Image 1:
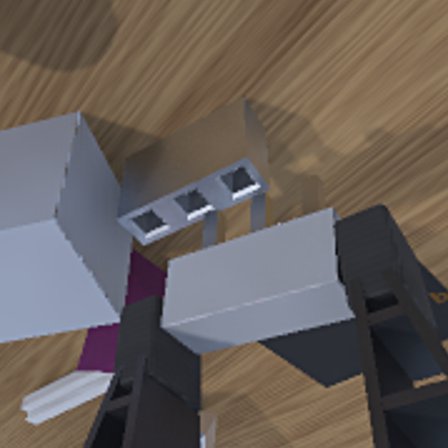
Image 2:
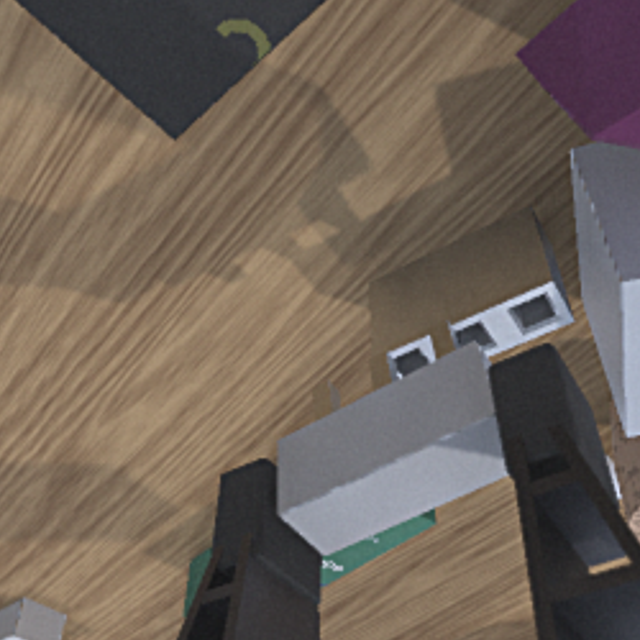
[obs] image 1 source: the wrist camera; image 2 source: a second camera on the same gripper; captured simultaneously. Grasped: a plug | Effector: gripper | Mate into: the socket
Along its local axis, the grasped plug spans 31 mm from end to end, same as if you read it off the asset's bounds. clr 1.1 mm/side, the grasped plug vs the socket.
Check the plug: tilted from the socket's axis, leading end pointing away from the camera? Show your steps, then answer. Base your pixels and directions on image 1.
If it were straight, the plug would be seen about 44° from end-on
It's seen about 49° from end-on
Its rear end leans 49 - 44 = 5° away from the camera, so its leading end points toward the camera
Answer: no
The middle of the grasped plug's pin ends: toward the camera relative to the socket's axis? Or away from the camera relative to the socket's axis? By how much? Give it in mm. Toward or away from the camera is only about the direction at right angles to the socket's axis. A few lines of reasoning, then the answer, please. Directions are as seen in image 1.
Image 1: leading end at (262, 199), socket at (191, 204)
Image 2: leading end at (382, 361), socket at (470, 341)
Let g be the gap along the axis, d the offset away from image 1's camera, and s the offset to the right in image 1
s ≈ 15.6 mm
In image 1 it looks -1.6 mm out along the axis: 0.69 g + 0.72 d - 0.06 s = -1.6
In image 2 it looks 0.8 mm out along the axis: 0.7 g - 0.7 d - 0.15 s = 0.8
Solving: g = 1.8 mm, d = -2.7 mm
Answer: toward, 2.7 mm
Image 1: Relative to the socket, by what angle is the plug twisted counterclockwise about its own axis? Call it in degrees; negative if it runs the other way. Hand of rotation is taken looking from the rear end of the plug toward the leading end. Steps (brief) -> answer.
Across its leading end, its midline runs from (209, 218) to (320, 178)
Matched to the socket, that would run from (209, 218) to (320, 178)
So it's rolled about 0°
Answer: 0
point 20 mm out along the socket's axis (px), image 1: (189, 273)
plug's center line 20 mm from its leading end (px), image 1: (260, 275)
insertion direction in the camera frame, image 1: [0.00, -0.73, 0.68]
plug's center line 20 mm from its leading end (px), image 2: (396, 440)
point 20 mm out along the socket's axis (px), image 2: (485, 428)
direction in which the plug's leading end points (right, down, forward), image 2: [-0.06, -0.66, 0.75]
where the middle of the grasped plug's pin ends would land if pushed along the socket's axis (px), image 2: (382, 354)
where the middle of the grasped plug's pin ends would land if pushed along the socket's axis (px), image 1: (261, 193)
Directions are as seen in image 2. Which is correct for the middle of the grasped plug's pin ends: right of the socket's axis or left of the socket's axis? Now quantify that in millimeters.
left, 15.8 mm
